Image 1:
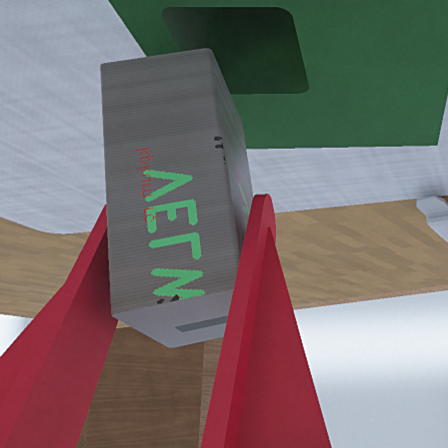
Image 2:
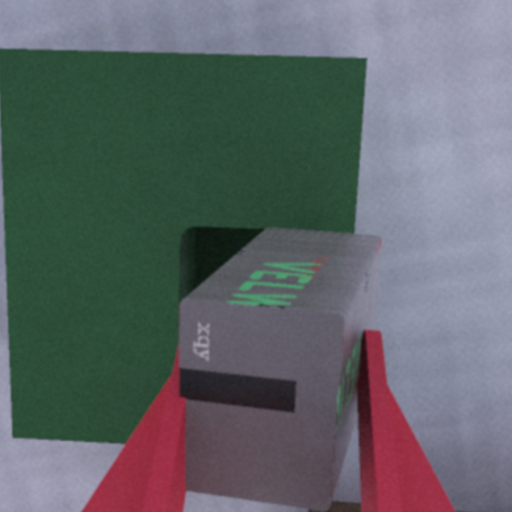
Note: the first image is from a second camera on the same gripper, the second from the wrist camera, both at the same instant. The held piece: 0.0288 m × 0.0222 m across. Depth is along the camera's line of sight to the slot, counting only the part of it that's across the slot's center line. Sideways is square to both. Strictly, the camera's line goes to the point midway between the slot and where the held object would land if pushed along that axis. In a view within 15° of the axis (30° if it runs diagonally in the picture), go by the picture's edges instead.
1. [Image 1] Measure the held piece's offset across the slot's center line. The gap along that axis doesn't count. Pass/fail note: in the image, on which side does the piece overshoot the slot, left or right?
Left
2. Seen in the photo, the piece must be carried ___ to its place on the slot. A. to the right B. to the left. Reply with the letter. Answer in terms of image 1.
A
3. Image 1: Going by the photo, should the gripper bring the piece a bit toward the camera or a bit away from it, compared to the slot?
A bit toward the camera, 7.4 mm.
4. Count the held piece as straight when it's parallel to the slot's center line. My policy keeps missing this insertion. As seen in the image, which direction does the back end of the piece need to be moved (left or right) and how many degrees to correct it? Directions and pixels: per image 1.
Left, 8 degrees
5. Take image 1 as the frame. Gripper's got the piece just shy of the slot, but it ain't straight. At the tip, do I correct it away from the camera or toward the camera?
Toward
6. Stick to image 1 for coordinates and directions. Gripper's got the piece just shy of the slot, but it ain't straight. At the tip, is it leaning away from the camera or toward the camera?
Away
